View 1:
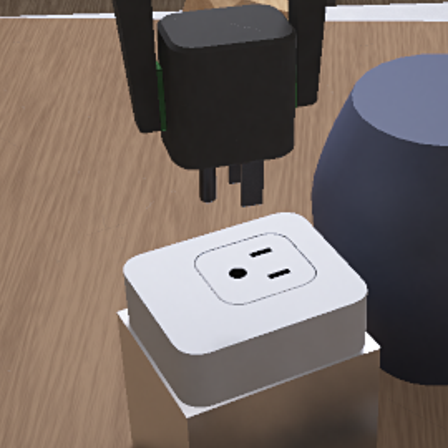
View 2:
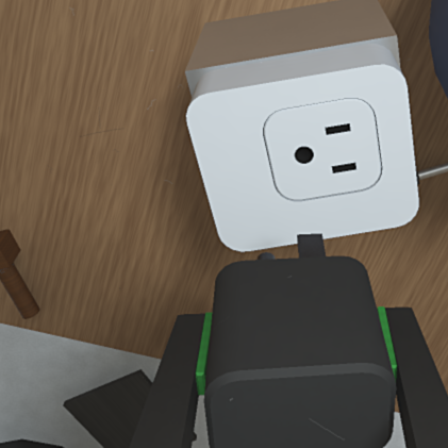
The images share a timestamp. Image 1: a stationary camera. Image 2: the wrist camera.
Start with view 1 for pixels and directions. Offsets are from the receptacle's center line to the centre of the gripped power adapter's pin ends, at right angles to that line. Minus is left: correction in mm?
7.1 mm
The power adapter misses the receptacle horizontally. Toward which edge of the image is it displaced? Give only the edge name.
left
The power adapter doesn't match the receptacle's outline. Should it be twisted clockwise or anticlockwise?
anticlockwise
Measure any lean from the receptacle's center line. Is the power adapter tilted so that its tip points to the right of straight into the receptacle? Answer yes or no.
no
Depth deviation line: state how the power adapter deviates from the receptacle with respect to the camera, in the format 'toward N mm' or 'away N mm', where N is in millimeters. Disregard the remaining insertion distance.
toward 14.5 mm
